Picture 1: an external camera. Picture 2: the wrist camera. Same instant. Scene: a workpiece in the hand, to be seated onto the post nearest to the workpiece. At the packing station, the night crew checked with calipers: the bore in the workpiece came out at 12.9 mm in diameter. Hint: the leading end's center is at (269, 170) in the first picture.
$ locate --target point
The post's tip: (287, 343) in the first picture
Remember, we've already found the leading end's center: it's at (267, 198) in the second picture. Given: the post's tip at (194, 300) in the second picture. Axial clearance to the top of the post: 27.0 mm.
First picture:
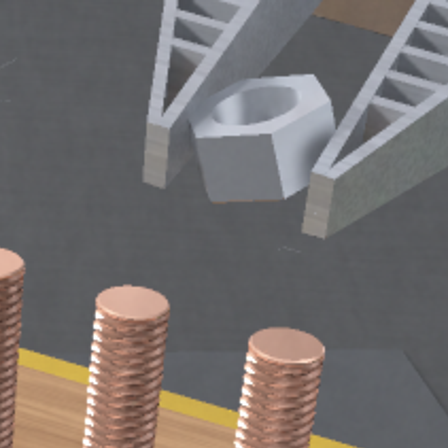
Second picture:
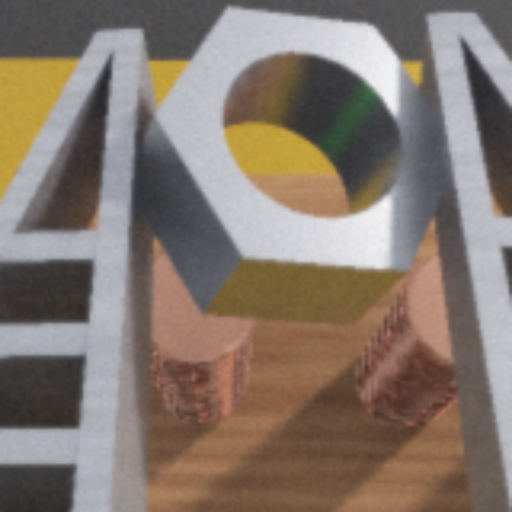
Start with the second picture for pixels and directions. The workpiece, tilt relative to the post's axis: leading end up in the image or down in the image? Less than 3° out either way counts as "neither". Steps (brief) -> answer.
Leading end at (267, 198)
10 mm back along its center line: (312, 132)
If it were straight, that would be at (273, 152)
The difference has a component of 22.0 px up in the image
At about 13.97 px/mm, that's 22.0 / 13.97 = 1.6 mm
Its back end leans asin(1.6 / 10) = 9° that way, so its leading end points down in the image
Final answer: Down
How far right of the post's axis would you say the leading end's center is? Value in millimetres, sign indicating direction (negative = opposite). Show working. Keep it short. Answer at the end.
Leading end at (267, 198), post at (194, 300)
Gap along the axis ≈ 27.0 mm
Pushed straight on, it lands at (257, 283)
Its miss has a component of 62.8 px right
Scale that way ≈ 10.47 px/mm
Offset = 62.8 / 10.47 = 6.0 mm
Final answer: 6.0
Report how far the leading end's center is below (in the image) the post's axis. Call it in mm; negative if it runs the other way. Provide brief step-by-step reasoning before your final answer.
Leading end at (267, 198), post at (194, 300)
Gap along the axis ≈ 27.0 mm
Pushed straight on, it lands at (257, 283)
Its miss has a component of 16.2 px up in the image
Scale that way ≈ 10.45 px/mm
Offset = 16.2 / 10.45 = 1.6 mm
Final answer: -1.6
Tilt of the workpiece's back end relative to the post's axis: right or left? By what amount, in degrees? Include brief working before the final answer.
Leading end at (267, 198)
10 mm back along its center line: (312, 132)
If it were straight, that would be at (273, 152)
The difference has a component of 40.9 px right
At about 14.84 px/mm, that's 40.9 / 14.84 = 2.8 mm
Its back end leans asin(2.8 / 10) = 16° that way, so its leading end points left
Final answer: Right, 16°
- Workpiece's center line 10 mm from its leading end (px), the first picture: (256, 106)
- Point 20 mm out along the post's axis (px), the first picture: (305, 221)
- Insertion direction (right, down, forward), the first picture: [-0.08, 0.85, 0.52]
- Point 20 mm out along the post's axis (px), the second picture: (190, 244)
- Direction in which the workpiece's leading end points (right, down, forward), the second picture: [-0.24, 0.56, 0.79]
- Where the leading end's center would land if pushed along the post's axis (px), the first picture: (246, 338)
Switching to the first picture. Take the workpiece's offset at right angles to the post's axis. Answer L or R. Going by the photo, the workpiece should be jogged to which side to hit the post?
R
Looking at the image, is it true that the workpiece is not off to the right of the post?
Yes
